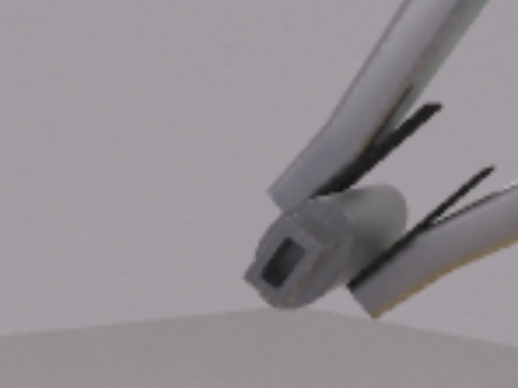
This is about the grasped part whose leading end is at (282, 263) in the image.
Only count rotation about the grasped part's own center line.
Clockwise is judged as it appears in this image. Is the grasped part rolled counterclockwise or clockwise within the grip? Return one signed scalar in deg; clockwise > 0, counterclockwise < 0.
-13
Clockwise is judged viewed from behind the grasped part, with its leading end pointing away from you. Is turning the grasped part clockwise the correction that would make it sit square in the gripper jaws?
no
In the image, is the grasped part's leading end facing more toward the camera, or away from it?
toward
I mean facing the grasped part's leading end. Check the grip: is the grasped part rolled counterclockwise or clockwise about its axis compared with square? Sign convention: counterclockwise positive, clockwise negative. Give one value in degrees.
13
